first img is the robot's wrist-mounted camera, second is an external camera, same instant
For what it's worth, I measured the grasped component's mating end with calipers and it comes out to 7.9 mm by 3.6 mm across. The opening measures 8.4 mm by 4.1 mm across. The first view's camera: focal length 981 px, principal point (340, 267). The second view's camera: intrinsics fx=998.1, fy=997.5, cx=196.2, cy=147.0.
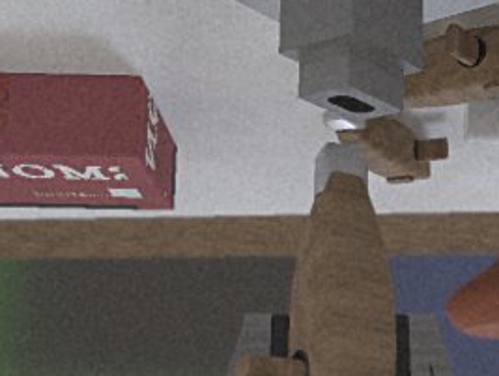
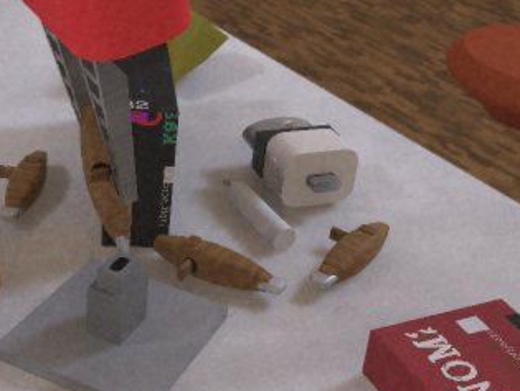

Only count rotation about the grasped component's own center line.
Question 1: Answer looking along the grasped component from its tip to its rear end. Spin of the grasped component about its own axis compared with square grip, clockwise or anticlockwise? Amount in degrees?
anticlockwise, 26 deg

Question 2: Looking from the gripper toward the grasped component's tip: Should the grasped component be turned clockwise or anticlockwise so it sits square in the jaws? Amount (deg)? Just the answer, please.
anticlockwise, 26 deg

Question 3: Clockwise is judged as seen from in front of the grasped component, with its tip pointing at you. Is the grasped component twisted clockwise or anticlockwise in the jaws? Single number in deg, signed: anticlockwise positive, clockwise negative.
+26
